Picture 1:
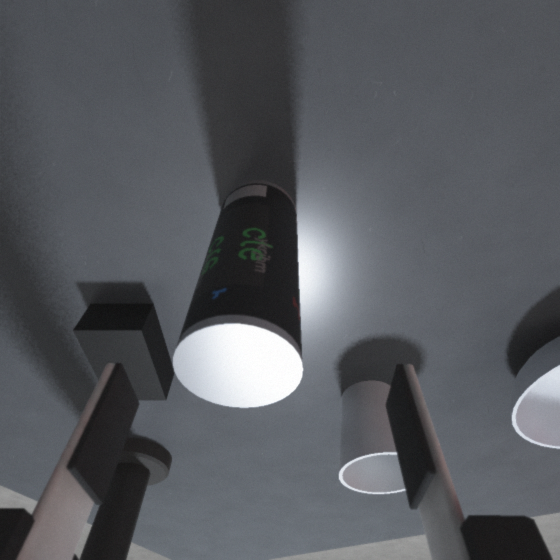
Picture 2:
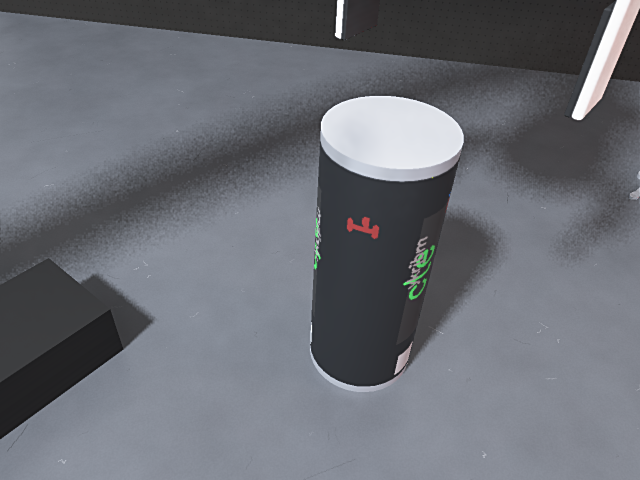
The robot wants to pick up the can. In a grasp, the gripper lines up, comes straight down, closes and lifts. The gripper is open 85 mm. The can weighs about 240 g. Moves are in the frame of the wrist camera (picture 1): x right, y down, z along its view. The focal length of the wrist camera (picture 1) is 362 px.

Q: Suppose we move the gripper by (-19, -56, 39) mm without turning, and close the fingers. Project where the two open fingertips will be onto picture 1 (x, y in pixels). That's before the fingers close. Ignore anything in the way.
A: (124, 230) and (318, 229)

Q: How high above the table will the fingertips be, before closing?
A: 91 mm

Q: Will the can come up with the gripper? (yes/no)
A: no

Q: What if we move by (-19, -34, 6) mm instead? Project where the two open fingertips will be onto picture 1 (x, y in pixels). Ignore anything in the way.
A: (83, 280) and (328, 279)

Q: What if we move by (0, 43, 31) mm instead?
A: (162, 464) and (367, 467)

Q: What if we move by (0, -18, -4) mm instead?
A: (126, 329) and (394, 330)

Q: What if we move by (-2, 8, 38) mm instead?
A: (163, 375) and (359, 376)
